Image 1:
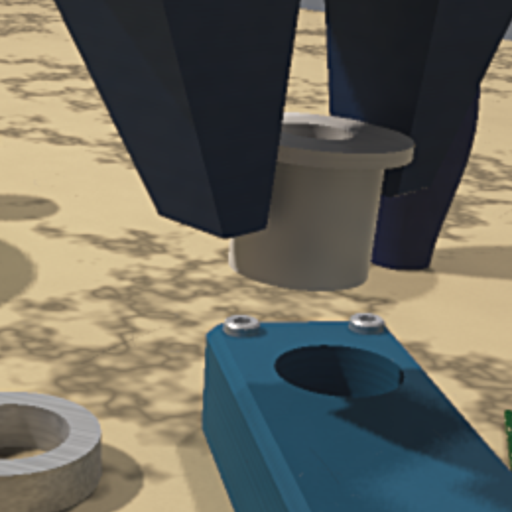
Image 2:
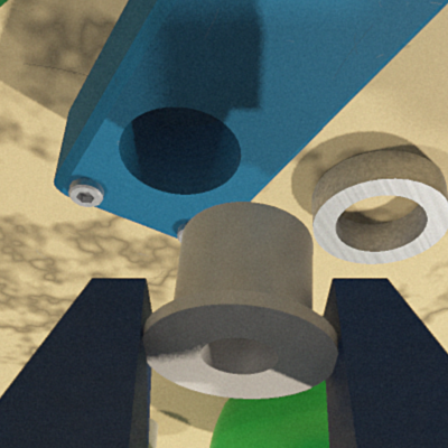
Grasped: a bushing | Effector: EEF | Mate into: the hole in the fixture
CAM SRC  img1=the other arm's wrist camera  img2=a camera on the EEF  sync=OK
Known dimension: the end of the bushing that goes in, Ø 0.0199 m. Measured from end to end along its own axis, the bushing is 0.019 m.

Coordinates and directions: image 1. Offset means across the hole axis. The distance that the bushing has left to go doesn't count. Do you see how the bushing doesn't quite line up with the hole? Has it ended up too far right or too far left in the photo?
It's ended up too far left.
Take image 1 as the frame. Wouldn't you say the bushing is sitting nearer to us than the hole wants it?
Yes
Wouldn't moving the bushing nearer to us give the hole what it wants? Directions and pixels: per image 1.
No
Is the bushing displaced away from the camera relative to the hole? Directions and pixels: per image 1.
No
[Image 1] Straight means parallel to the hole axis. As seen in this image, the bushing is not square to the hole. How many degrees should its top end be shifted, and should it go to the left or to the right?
2 degrees, to the left
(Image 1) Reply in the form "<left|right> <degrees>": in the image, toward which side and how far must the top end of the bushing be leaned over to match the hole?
left 2
